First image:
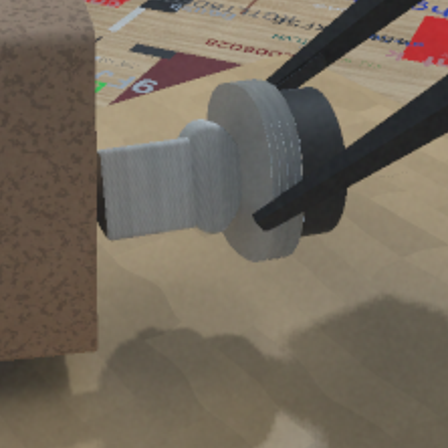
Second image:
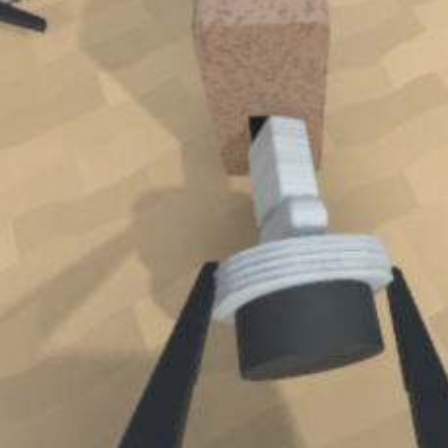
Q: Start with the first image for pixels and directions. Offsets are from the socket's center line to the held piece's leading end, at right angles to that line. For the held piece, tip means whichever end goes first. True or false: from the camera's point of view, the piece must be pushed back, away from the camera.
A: True
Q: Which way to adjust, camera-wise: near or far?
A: Far.
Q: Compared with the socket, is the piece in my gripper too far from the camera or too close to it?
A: It's too close to the camera.
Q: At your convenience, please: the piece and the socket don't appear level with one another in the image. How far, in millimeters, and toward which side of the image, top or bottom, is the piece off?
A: Toward the top, 7 mm
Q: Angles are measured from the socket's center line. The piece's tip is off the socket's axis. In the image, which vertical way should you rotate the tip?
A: Up
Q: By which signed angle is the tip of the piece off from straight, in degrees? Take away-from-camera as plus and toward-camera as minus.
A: -6°
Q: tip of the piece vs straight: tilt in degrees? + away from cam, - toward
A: -6°
